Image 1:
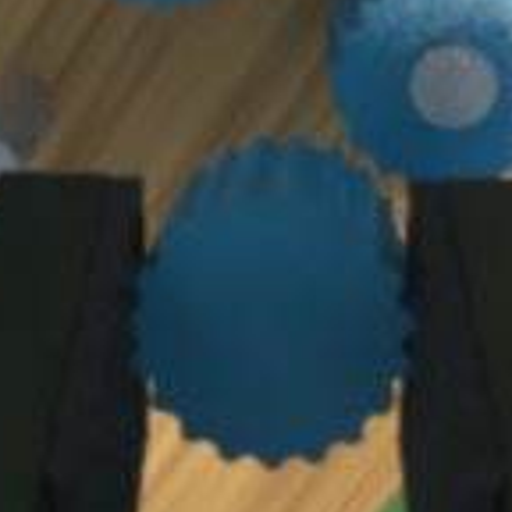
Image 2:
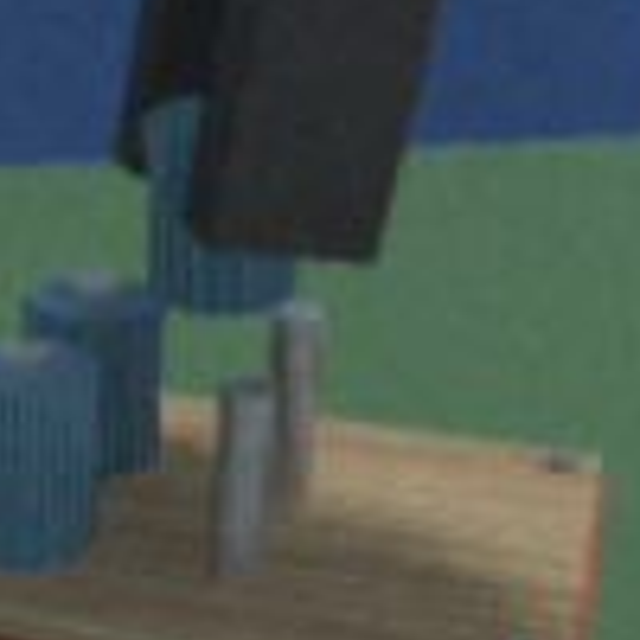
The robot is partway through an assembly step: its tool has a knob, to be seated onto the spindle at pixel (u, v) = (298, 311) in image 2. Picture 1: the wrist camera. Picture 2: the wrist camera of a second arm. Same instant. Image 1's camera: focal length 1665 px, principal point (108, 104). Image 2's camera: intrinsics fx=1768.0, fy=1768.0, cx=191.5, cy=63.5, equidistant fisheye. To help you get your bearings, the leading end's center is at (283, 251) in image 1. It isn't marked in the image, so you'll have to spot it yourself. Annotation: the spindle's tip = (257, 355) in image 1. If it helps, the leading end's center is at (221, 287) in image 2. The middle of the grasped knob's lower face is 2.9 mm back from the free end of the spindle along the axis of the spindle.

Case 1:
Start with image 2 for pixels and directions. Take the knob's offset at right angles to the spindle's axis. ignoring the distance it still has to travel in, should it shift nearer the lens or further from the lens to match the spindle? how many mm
further from the lens, 2 mm
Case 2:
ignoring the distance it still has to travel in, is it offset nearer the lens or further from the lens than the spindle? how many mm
nearer the lens, 2 mm
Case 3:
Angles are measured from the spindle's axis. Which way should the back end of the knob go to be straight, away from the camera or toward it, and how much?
Away from the camera, 4 degrees.
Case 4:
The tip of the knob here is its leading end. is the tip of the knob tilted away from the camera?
yes
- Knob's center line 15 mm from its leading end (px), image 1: (273, 305)
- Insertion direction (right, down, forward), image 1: [0.10, -0.22, 0.97]
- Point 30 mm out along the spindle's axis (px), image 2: (317, 67)
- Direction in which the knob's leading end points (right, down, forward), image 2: [0.00, 0.96, 0.27]
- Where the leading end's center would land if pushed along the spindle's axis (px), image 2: (219, 311)
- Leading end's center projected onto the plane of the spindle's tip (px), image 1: (283, 239)
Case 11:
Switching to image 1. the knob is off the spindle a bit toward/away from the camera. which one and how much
toward, 9 mm
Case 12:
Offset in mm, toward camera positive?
9 mm
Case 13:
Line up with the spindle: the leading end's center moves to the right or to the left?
Left
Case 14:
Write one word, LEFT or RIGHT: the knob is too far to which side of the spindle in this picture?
RIGHT
